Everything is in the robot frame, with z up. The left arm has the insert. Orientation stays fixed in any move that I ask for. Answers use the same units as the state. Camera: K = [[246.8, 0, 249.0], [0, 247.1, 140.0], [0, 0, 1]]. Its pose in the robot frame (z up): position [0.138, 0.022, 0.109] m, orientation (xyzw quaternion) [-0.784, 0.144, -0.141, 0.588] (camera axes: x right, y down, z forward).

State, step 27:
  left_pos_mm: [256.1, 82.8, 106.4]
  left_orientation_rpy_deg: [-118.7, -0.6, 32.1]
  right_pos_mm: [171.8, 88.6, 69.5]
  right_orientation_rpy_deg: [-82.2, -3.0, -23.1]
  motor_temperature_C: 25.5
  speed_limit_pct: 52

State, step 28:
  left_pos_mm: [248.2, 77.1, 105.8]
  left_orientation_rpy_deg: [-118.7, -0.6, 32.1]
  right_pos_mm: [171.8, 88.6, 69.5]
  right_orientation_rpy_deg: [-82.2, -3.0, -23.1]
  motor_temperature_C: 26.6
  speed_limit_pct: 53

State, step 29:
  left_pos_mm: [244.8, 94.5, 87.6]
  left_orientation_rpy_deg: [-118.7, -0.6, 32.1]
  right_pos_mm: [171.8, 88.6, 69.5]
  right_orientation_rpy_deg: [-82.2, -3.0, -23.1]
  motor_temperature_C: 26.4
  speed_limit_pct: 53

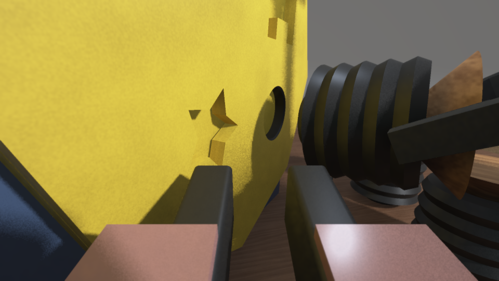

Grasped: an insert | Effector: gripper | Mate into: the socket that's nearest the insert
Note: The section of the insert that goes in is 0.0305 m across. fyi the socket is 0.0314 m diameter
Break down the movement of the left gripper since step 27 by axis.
[-11.3, 11.7, -18.8]

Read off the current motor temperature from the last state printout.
26.4 C
